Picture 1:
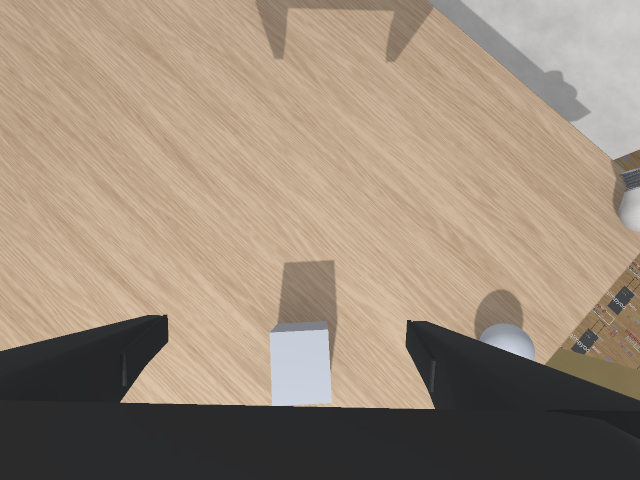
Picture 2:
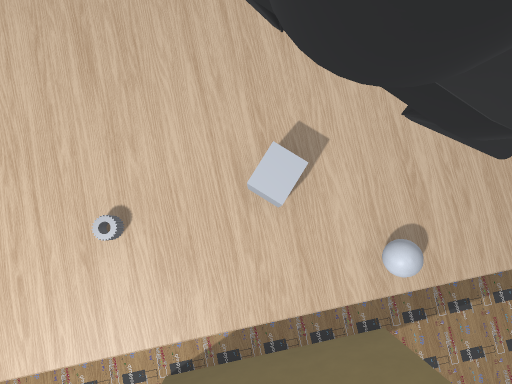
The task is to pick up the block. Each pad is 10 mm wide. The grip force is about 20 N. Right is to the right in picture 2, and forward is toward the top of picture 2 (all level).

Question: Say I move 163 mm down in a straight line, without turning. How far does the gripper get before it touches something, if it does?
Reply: All the way
